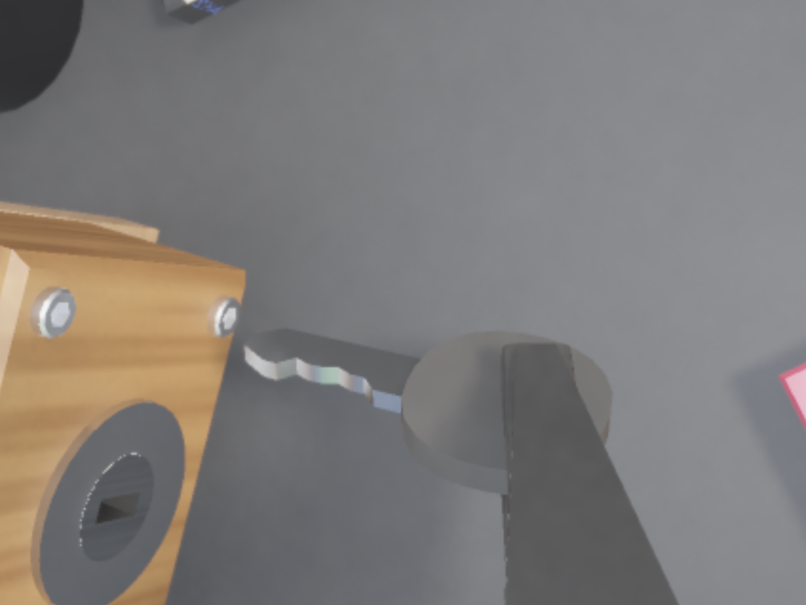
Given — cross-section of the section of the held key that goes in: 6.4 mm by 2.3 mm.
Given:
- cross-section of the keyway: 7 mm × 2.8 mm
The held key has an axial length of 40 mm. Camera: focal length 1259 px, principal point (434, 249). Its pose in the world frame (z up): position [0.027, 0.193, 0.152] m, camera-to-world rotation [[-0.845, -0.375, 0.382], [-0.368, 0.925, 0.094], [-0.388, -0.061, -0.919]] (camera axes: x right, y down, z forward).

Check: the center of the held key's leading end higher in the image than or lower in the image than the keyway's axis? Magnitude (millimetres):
Higher, 21 mm
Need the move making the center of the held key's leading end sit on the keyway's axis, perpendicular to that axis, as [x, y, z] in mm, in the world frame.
[-2.9, 21.4, 1.2]
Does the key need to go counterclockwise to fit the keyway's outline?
No
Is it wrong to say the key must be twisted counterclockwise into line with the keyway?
Yes
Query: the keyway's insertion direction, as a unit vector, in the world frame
[0.99, 0.14, 0.00]
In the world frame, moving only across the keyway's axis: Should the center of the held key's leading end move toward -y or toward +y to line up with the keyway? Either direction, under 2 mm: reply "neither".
+y
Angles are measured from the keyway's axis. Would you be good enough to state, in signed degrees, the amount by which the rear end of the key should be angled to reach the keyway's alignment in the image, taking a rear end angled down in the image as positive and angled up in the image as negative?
+5°
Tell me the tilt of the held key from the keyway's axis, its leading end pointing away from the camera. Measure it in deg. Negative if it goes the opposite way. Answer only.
-6
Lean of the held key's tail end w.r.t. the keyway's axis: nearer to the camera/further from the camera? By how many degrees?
Further, 6°
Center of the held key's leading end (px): (248, 347)
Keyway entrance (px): (117, 507)
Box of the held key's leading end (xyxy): [244, 334, 253, 361]
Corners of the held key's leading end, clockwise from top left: (252, 334), (253, 350), (245, 361), (244, 344)
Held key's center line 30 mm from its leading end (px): (513, 409)
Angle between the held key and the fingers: 70°
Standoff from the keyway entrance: 11 mm
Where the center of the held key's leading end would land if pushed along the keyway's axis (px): (170, 321)
